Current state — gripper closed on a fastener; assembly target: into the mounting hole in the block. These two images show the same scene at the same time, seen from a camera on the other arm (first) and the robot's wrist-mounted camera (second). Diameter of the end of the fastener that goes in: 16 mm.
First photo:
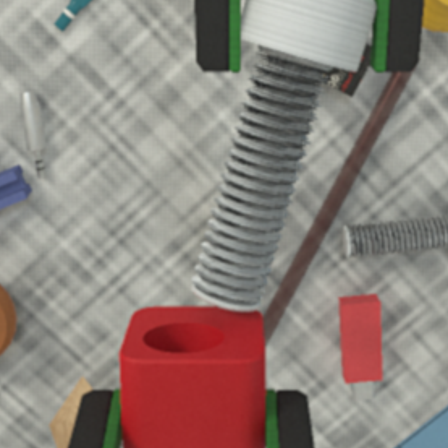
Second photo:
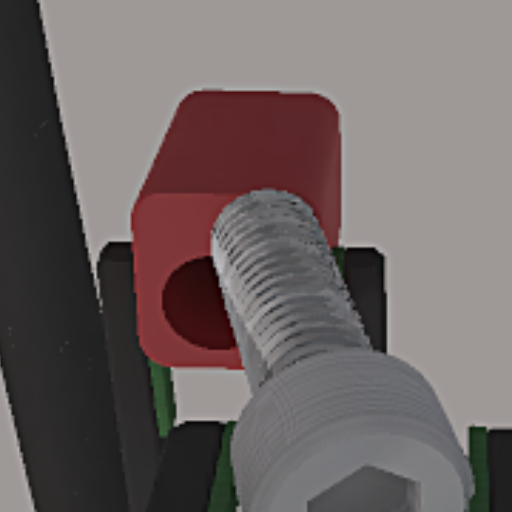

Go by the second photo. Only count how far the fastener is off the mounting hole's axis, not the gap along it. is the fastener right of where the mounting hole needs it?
yes

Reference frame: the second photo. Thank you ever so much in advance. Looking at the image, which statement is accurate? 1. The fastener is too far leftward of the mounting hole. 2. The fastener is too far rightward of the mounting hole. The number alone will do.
2

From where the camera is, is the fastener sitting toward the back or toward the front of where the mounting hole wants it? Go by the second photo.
front

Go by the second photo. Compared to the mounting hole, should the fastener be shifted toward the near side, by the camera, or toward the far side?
Toward the far side, 15.1 mm.

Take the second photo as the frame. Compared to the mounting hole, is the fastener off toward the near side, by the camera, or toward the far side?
Toward the near side, 15.1 mm.

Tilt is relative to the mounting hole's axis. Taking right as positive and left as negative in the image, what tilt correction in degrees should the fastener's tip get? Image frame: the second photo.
15°

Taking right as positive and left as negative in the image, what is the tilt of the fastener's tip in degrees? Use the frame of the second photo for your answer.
-15°
